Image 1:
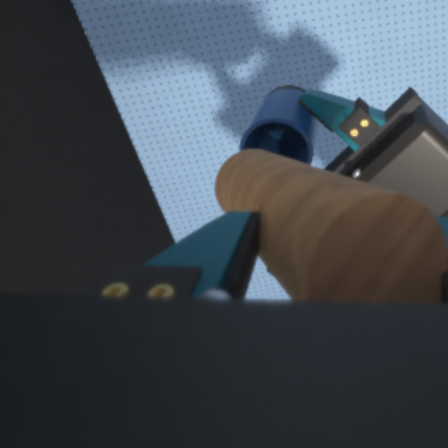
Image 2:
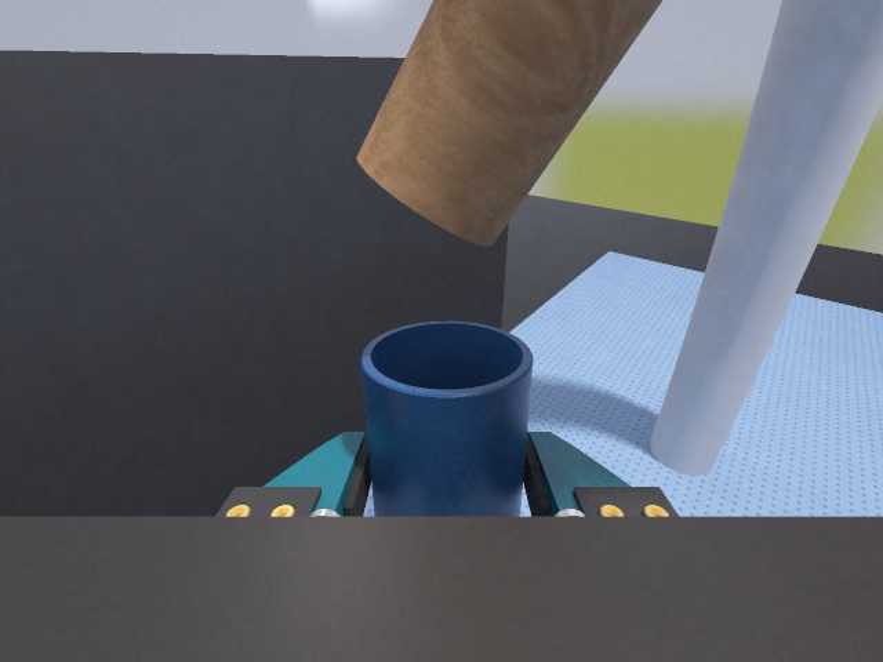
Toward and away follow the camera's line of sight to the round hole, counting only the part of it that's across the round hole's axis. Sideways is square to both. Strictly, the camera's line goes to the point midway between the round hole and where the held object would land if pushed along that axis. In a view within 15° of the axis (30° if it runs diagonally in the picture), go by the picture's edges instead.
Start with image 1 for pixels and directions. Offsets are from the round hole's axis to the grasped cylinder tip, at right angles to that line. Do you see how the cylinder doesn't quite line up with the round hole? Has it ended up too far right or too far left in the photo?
It's ended up too far left.
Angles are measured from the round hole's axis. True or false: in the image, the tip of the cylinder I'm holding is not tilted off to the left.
False
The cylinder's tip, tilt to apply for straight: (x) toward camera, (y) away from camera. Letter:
x
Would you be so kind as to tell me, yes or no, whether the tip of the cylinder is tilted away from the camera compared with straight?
Yes
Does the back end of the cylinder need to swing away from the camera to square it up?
Yes
